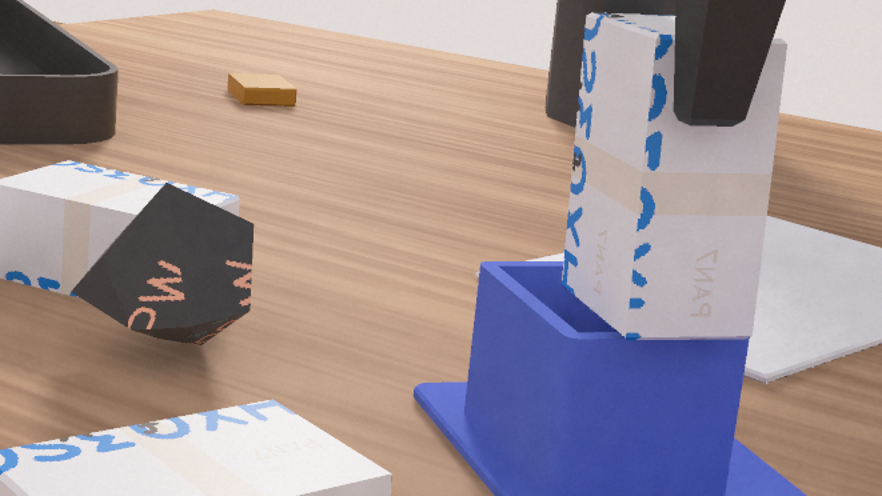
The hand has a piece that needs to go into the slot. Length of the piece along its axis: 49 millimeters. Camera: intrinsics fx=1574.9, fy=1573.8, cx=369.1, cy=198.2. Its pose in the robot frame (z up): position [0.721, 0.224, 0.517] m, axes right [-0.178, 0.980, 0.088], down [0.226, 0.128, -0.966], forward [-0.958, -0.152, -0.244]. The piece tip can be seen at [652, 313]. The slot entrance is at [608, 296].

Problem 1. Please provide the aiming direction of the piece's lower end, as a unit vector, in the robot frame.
[0.02, 0.03, -1.00]
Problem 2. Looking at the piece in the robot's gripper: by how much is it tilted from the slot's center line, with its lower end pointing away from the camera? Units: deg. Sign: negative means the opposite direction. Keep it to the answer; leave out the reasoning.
-1
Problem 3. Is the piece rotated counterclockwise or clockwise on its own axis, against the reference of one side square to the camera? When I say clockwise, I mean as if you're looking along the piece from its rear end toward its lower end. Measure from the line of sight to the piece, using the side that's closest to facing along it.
counterclockwise
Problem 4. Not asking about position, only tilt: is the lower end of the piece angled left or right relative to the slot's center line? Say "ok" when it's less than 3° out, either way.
ok
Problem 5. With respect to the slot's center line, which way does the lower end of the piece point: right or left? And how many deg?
2° right
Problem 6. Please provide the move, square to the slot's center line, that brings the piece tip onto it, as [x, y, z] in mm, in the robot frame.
[-8.7, -7.6, 0.0]
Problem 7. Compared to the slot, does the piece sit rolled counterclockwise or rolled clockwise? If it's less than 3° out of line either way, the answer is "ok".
clockwise
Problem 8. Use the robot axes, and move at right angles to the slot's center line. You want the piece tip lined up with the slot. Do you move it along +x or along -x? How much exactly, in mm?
8.7 mm -x
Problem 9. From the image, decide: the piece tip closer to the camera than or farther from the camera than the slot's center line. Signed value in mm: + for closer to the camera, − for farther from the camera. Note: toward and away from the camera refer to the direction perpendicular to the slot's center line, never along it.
+8.6
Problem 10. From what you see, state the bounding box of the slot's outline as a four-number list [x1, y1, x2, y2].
[498, 266, 729, 332]
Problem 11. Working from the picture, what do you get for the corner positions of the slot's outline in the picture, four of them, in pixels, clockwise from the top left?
[498, 266], [635, 266], [729, 330], [578, 332]
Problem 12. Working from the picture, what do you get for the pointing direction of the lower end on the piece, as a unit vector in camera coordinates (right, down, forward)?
[-0.06, 0.97, 0.22]
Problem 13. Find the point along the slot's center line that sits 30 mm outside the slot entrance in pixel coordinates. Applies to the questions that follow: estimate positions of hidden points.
[630, 131]
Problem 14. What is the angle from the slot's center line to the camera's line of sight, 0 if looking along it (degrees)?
73
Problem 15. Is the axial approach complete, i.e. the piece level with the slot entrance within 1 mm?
yes
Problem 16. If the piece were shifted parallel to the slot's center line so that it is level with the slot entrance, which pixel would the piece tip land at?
[651, 317]
